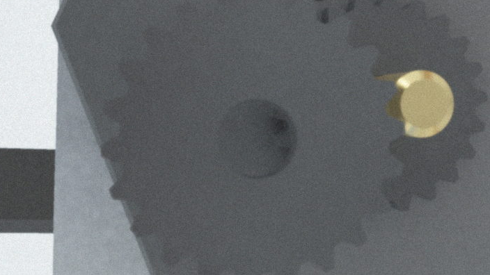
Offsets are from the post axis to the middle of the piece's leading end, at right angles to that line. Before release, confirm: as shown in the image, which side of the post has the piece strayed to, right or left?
Left
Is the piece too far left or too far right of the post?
left
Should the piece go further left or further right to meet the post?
right
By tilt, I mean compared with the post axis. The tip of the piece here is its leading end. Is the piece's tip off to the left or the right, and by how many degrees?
The right, 2°
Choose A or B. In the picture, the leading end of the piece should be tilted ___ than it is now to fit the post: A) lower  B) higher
B
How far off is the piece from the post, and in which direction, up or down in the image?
5 mm down
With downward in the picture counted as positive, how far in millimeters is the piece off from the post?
+5 mm
